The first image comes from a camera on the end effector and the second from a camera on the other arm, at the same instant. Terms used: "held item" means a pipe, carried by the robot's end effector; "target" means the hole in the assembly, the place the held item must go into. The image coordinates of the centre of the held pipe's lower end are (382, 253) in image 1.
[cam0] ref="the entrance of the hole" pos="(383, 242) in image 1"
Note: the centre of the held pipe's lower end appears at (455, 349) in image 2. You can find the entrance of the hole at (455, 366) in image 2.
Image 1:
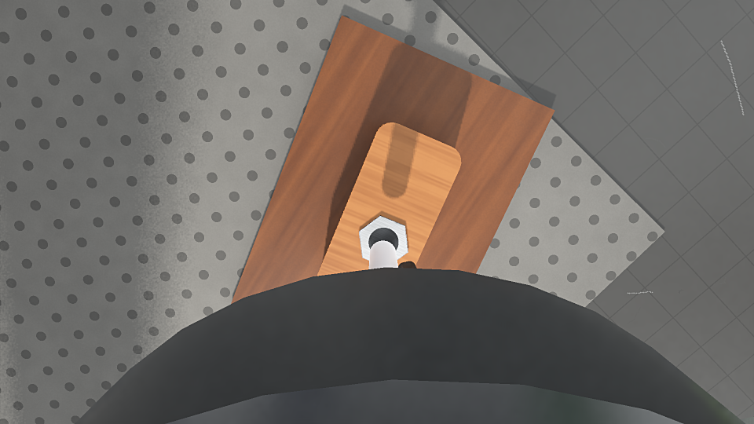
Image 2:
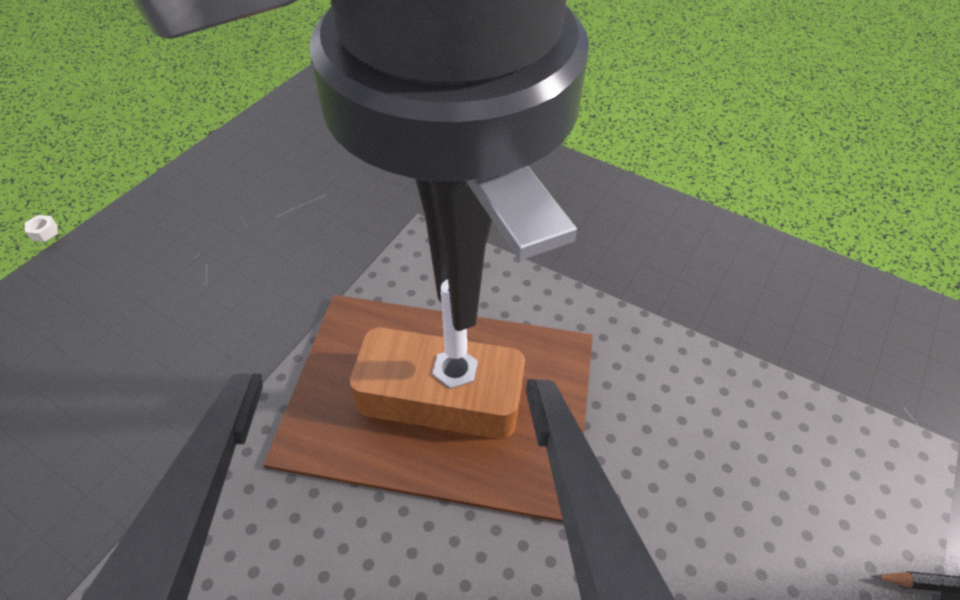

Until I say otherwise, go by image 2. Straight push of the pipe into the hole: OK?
Yes. It's lined up and straight, so guide it straight in.
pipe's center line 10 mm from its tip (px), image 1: (383, 260)
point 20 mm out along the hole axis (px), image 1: (384, 254)
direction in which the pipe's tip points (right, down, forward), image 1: [0.00, -0.18, 0.98]
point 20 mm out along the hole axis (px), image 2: (454, 345)
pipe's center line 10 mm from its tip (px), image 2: (455, 338)
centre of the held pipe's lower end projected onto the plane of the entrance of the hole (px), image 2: (456, 367)
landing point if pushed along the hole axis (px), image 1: (382, 243)
